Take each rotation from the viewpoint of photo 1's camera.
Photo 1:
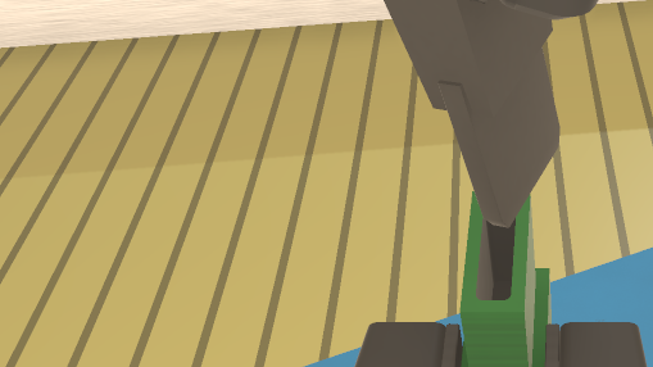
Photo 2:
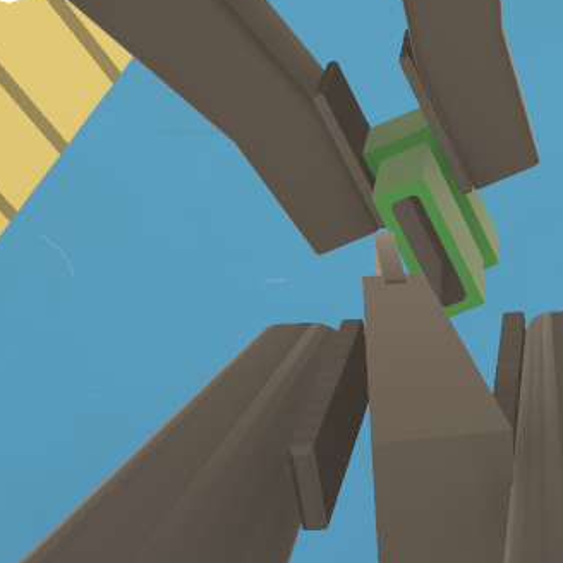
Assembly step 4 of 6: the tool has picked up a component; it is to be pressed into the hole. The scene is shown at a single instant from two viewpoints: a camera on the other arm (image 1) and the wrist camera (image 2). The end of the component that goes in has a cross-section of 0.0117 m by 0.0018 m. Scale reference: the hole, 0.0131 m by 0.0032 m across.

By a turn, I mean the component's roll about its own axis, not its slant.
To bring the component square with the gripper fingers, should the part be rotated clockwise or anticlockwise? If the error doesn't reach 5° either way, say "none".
none
